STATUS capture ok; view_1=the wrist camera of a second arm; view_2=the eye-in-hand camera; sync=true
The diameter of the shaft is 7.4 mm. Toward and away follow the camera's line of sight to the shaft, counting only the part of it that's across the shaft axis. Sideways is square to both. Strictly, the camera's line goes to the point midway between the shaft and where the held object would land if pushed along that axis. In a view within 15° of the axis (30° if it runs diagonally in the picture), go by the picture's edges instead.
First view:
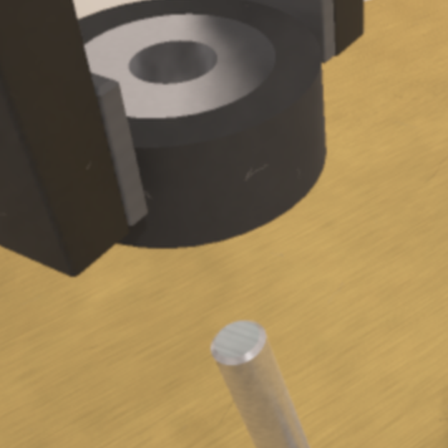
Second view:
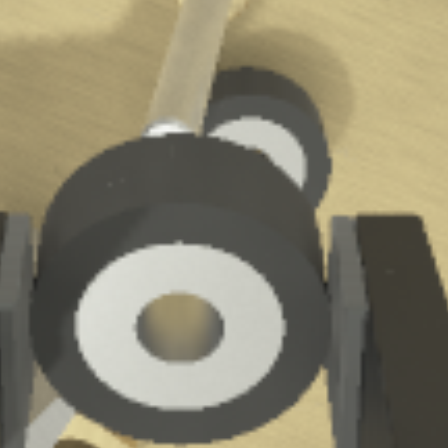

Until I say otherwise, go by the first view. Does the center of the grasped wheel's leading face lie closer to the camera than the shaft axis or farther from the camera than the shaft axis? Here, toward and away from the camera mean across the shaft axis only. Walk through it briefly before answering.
The first view: leading end at (190, 161), shaft at (237, 338)
The second view: leading end at (180, 248), shaft at (167, 146)
Let g be the gap along the axis, d the offset away from the first view's camera, and s the offset to the right in the first view
s ≈ 2.9 mm
In the first view it looks 21.0 mm out along the axis: 0.68 g + 0.74 d - 0.01 s = 21.0
In the second view it looks 10.5 mm out along the axis: 0.47 g - 0.8 d + 0.37 s = 10.5
Solving: g = 26.7 mm, d = 3.9 mm
Answer: farther
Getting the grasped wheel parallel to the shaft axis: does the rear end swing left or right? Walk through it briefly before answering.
Leading end at (190, 161)
10 mm back along its center line: (178, 88)
If it were straight, that would be at (163, 92)
The difference has a component of 15.1 px right
At about 9.43 px/mm, that's 15.1 / 9.43 = 1.6 mm
Its rear end leans asin(1.6 / 10) = 9° that way, so its leading end points left
Answer: left
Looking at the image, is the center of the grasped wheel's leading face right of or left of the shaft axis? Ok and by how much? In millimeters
right, 2.9 mm
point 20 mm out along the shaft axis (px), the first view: (191, 232)
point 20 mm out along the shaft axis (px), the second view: (146, 224)
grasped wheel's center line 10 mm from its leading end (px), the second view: (179, 306)
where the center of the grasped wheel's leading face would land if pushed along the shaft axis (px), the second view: (204, 139)
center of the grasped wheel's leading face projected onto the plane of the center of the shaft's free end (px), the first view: (249, 309)
